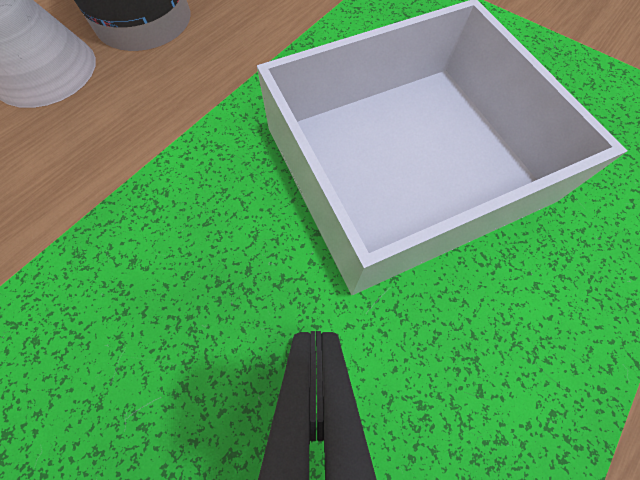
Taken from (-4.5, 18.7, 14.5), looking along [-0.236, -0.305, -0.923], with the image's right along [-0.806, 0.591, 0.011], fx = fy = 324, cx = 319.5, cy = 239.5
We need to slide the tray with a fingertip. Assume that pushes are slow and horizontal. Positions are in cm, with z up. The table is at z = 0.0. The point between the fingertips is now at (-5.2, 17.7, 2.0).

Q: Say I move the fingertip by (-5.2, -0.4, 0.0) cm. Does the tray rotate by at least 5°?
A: No.

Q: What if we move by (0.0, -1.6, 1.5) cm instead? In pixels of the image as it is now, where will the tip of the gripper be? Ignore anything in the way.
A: (288, 295)

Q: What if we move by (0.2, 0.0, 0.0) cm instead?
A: (311, 342)

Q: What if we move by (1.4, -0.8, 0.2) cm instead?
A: (272, 343)

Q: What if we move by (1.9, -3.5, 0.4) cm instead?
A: (220, 290)

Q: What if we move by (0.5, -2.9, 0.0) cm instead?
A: (261, 284)
